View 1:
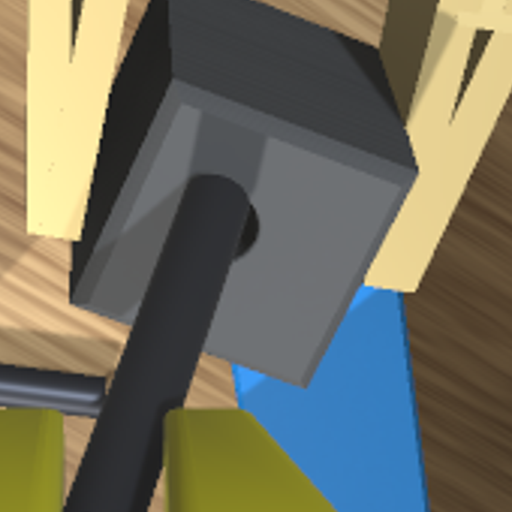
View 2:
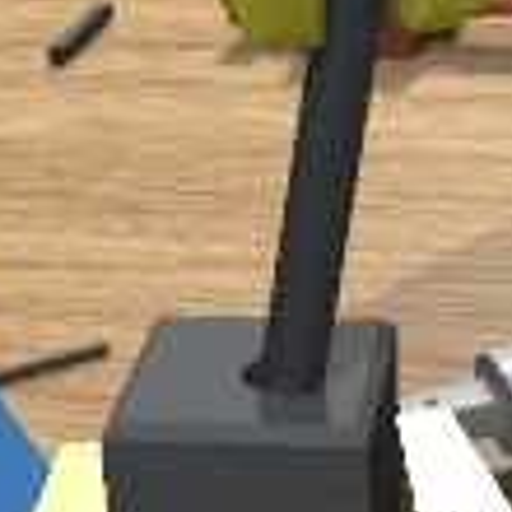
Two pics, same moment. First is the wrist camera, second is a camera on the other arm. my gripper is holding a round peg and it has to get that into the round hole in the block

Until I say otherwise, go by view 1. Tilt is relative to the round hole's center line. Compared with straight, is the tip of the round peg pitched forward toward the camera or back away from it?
The tip is pitched forward toward the camera.

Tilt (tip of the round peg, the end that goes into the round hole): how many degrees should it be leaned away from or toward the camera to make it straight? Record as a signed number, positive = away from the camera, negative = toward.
10°

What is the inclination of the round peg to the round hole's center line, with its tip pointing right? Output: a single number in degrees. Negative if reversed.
+16

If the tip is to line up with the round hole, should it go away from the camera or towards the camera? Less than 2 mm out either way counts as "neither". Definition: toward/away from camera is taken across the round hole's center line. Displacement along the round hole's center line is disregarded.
away

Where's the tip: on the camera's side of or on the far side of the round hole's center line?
camera's side
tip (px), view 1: (216, 201)
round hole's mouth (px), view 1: (218, 227)
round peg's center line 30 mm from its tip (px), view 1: (117, 477)
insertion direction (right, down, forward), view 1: [0.00, -0.41, 0.91]
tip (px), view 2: (292, 375)
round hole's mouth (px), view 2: (281, 372)
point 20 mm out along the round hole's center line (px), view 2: (268, 134)
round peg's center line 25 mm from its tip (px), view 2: (342, 55)
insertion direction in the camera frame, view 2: [0.07, 0.89, 0.45]
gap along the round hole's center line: 0.10 cm
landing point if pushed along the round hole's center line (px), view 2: (292, 386)
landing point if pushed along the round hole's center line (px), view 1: (215, 195)
